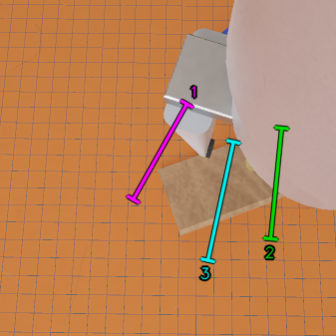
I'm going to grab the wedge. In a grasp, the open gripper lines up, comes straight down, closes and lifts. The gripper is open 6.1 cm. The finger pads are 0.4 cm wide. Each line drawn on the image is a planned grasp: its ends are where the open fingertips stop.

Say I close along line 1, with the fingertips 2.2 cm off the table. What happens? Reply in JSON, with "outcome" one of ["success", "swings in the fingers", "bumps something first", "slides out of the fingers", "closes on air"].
{"outcome": "closes on air"}
